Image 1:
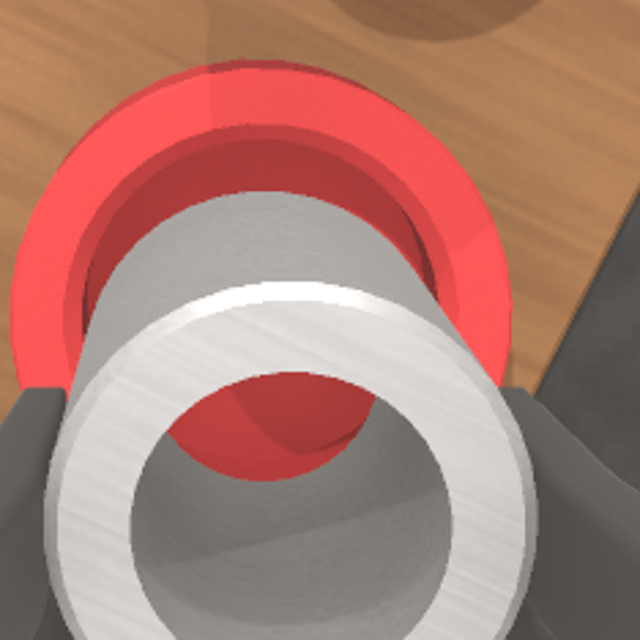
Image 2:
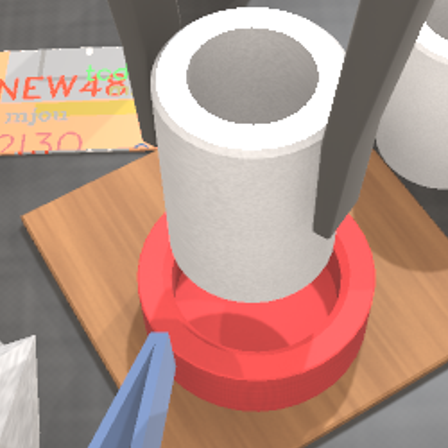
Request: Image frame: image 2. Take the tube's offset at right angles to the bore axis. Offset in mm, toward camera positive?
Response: 0.7 mm
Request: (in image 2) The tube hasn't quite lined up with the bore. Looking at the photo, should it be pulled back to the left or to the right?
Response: It should be pulled back to the right.
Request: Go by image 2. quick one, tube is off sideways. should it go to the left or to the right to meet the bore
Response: to the right
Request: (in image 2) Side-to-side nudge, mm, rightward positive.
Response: 1.0 mm
